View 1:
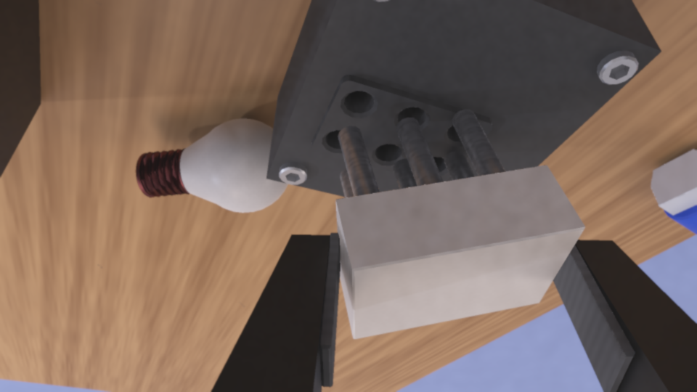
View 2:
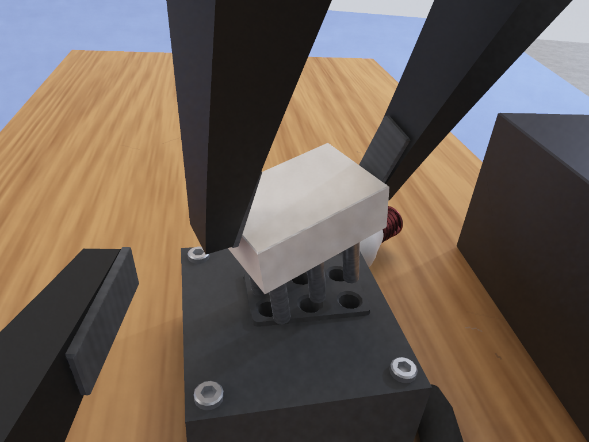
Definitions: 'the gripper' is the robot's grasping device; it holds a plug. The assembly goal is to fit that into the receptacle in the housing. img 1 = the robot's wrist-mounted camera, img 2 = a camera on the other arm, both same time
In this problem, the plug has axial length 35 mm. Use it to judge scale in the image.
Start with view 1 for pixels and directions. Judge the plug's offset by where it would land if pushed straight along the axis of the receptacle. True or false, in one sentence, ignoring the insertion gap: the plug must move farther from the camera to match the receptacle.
True, it must move farther from the camera.
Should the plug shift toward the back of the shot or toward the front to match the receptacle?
Toward the back
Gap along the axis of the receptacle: 3.4 mm
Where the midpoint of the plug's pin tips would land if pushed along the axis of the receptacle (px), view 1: [404, 135]
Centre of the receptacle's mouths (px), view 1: [399, 138]
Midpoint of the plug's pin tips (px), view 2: [305, 283]
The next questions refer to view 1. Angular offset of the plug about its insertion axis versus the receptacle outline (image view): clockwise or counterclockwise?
counterclockwise
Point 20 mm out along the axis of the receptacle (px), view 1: [404, 213]
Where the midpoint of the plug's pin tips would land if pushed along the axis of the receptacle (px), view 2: [304, 292]
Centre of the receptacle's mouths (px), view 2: [305, 289]
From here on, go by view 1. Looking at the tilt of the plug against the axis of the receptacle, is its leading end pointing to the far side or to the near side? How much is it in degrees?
Far side, 1.3°
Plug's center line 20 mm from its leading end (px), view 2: [301, 234]
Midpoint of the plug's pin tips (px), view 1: [404, 147]
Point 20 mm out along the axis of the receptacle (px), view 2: [311, 234]
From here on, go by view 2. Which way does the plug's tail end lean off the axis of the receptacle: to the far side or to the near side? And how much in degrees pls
Near side, 9.7°
